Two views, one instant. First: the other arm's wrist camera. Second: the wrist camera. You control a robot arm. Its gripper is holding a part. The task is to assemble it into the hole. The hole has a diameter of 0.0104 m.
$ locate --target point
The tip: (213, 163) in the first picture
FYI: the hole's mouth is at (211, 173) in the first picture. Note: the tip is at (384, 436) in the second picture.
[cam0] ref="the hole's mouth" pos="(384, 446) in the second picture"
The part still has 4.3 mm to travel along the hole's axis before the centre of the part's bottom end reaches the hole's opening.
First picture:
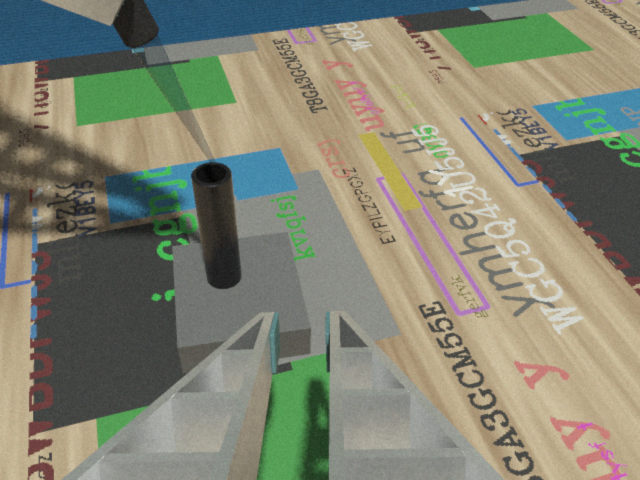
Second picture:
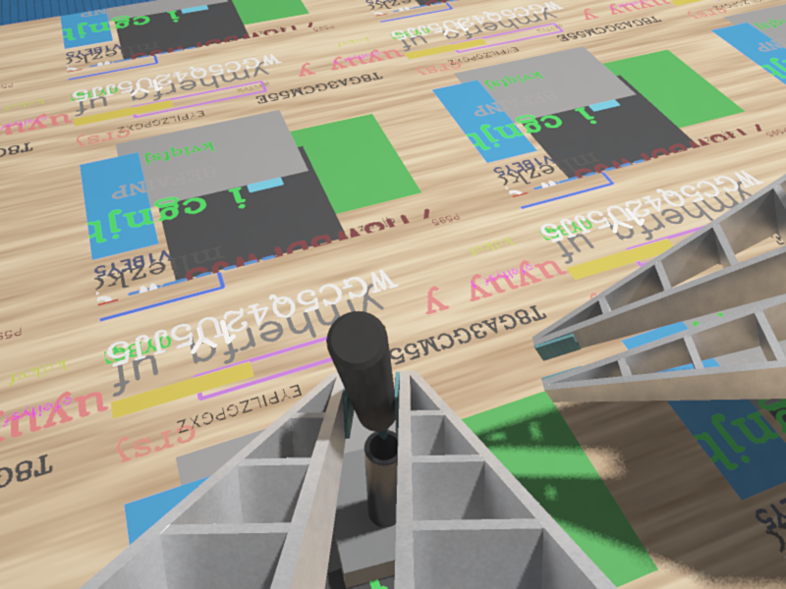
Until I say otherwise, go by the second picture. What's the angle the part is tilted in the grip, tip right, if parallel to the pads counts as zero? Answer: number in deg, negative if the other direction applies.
0
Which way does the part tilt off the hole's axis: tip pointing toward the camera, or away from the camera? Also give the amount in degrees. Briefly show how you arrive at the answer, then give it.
Tip at (384, 436)
50 mm back along its center line: (376, 409)
If it were straight, that would be at (382, 347)
The difference has a component of 54.3 px toward the camera
At about 3.0 px/mm, that's 54.3 / 3.0 = 18.1 mm
Its tail end leans asin(18.1 / 50) = 21° that way, so its tip points away from the camera
Answer: 21 deg away
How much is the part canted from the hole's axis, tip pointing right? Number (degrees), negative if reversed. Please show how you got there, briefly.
Tip at (384, 436)
50 mm back along its center line: (376, 409)
If it were straight, that would be at (382, 347)
The difference has a component of 7.2 px left
At about 3.62 px/mm, that's 7.2 / 3.62 = 2.0 mm
Its tail end leans asin(2.0 / 50) = 2° that way, so its tip points right
Answer: 2
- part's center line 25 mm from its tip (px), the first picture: (178, 100)
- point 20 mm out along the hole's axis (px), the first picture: (205, 124)
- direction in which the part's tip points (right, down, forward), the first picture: [0.34, 0.71, 0.61]
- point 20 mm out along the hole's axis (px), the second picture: (383, 415)
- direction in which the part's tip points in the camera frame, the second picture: [0.03, 0.34, 0.94]
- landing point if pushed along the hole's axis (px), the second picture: (384, 443)
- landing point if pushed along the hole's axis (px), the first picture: (214, 173)
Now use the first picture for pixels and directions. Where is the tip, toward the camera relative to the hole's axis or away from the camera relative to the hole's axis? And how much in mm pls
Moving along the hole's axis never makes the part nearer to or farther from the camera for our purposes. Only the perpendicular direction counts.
0.4 mm toward
